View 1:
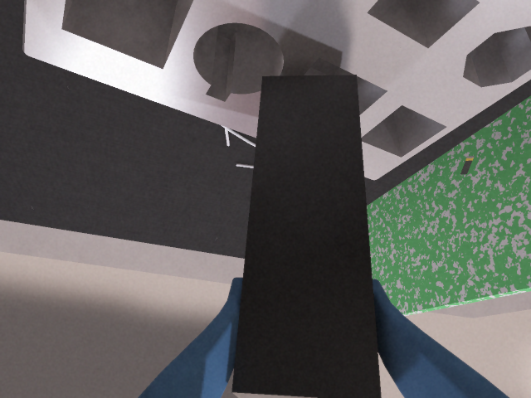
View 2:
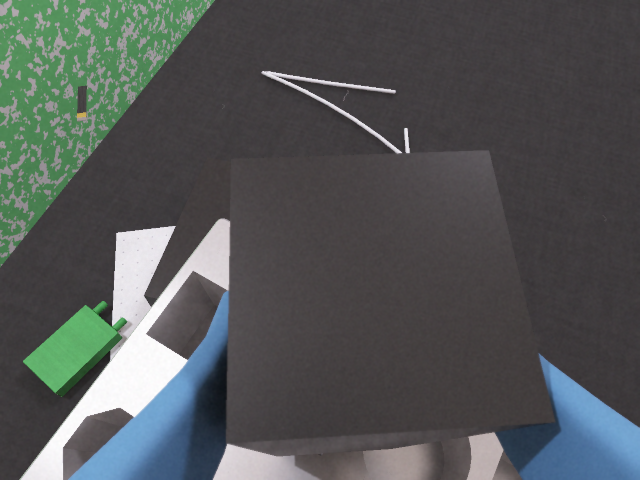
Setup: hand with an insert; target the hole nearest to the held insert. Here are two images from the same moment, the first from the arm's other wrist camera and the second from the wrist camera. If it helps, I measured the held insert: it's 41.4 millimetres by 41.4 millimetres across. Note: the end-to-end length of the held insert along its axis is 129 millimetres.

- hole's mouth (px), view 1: (328, 101)
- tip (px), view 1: (308, 108)
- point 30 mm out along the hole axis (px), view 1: (331, 148)
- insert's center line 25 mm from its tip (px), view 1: (307, 149)
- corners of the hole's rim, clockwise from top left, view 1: (319, 57), (387, 91), (335, 136), (273, 111)
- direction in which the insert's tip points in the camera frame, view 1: [0.06, -0.85, 0.52]
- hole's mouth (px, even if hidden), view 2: (302, 380)
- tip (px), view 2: (330, 393)
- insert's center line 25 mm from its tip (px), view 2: (334, 384)
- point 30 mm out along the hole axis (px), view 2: (299, 364)
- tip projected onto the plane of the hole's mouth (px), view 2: (330, 398)
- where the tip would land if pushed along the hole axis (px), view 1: (307, 91)
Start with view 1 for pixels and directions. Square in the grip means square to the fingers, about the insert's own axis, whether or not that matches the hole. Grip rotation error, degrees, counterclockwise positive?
+3°
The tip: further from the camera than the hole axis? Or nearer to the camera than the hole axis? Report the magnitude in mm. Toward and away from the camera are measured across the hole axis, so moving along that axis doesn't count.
8.6 mm nearer
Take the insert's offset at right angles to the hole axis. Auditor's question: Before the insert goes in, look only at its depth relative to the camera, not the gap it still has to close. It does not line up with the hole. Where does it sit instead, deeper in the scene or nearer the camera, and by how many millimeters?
Nearer the camera, 8.6 mm
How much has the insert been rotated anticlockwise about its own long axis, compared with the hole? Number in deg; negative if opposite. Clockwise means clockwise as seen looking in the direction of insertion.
34
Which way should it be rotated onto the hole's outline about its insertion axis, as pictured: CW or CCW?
CW
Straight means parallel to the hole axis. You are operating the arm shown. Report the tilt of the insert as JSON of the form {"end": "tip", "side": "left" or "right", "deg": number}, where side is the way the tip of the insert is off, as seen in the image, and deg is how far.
{"end": "tip", "side": "right", "deg": 2}
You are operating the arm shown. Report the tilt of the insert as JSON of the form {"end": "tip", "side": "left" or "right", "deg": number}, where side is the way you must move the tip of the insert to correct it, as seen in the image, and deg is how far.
{"end": "tip", "side": "left", "deg": 2}
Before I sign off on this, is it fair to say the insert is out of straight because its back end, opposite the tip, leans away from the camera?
No
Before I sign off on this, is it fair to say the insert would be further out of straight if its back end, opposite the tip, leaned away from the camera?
No
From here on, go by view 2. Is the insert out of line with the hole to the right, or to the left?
right
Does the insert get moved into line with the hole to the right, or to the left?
left
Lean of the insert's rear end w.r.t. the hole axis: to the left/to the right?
right
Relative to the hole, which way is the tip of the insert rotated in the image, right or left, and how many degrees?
Left, 2 degrees
